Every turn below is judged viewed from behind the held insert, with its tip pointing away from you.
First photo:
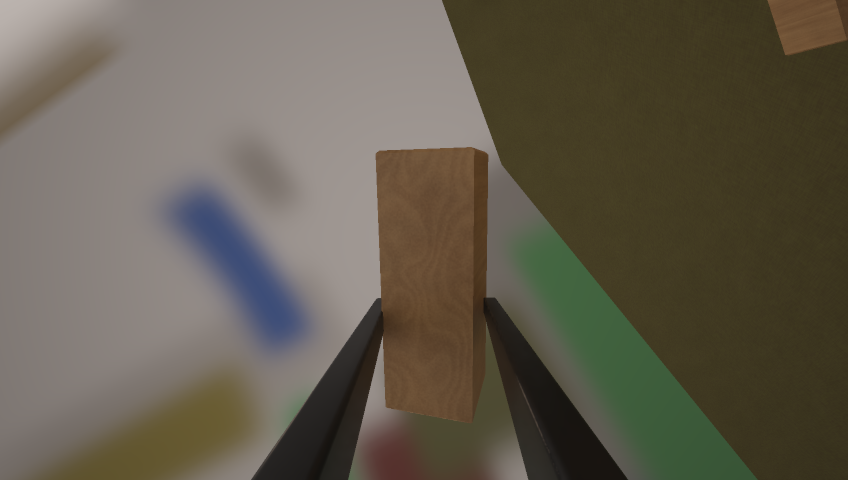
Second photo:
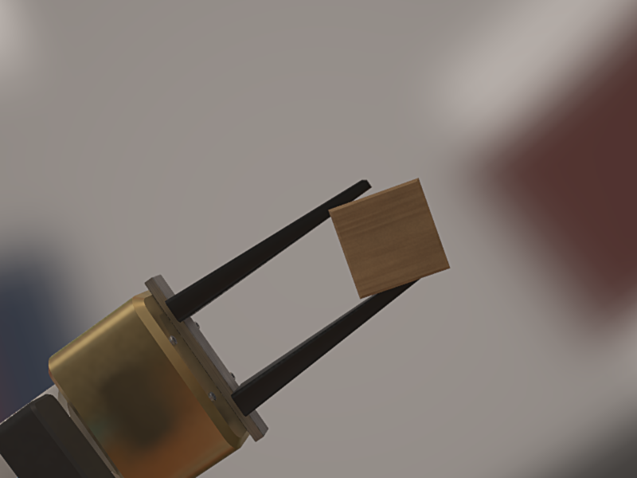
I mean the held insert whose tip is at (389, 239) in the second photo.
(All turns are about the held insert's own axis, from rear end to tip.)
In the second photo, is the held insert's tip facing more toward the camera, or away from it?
toward
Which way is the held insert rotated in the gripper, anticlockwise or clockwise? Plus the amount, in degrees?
anticlockwise, 16°
